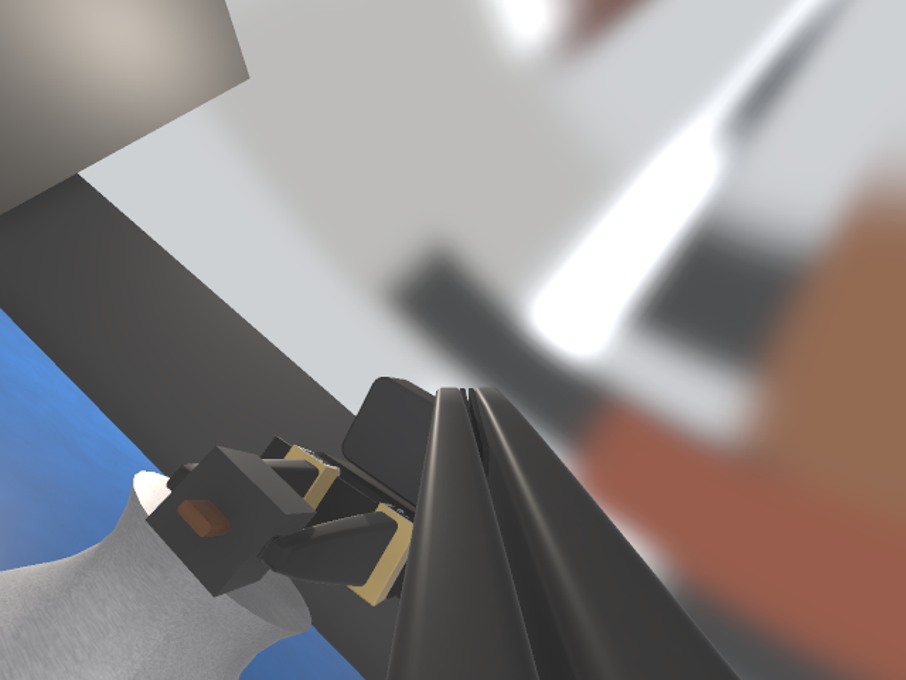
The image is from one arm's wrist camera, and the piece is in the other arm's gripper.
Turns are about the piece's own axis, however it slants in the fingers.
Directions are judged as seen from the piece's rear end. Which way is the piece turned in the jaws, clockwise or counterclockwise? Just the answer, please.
counterclockwise

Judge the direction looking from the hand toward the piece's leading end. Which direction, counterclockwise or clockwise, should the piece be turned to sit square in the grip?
clockwise

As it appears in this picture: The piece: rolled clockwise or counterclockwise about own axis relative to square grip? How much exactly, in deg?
clockwise, 8°
